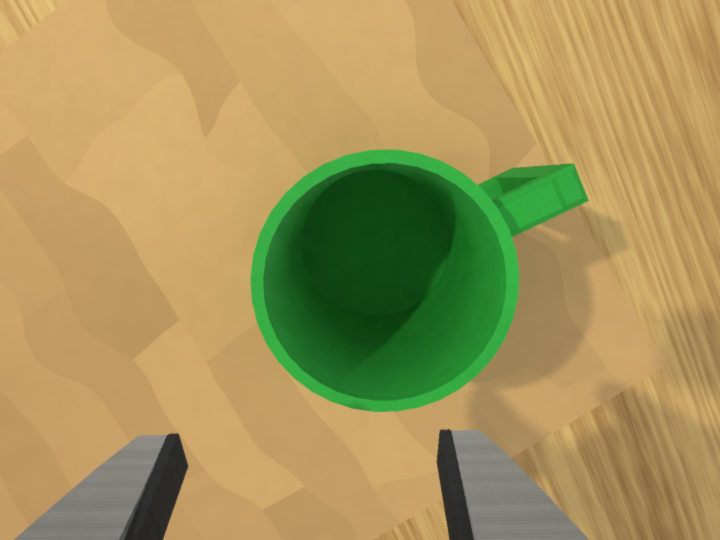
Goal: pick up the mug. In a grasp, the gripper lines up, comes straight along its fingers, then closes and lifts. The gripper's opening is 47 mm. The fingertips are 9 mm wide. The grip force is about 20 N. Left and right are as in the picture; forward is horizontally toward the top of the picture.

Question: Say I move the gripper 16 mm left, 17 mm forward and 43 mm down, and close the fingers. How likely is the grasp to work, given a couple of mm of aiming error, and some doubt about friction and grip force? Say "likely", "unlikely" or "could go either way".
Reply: unlikely

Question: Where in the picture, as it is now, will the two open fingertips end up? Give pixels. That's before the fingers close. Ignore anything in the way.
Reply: [176, 301] and [352, 298]
